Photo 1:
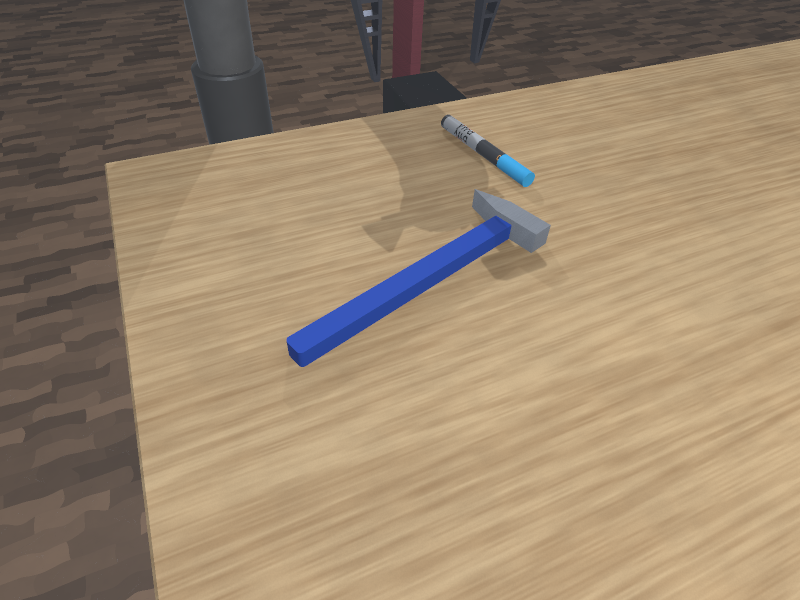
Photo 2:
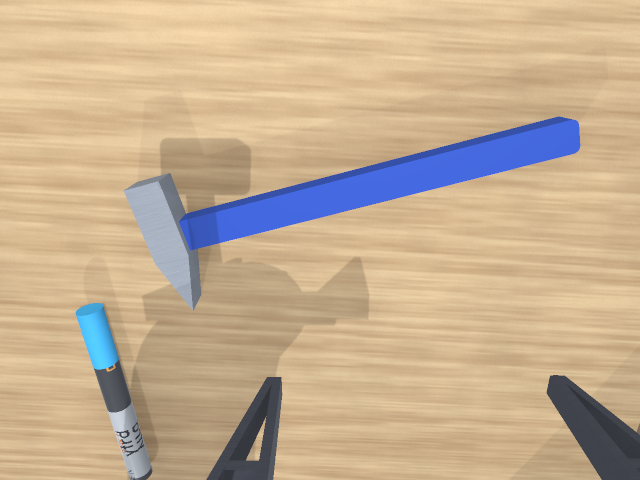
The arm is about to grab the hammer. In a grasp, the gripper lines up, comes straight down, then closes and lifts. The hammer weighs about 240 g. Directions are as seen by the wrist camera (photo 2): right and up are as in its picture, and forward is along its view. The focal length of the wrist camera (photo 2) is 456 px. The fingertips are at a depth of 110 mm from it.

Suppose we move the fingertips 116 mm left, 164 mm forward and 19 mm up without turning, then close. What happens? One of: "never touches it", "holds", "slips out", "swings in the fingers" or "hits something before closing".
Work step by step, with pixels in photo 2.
Open fingertips: (111, 266) and (218, 265)
Their height above the table: 12 mm
Way in: clear.
The fingers overlap it by 8 mm from their tips.
Width at the pads: 16 mm
Once gripped, the pads press on it about 15° from head-on.
Weight: about 240 g
Center of mass: (199, 225), 28 mm horizontally from the middle of where it's gripped
The pads can hold that.
Answer: holds
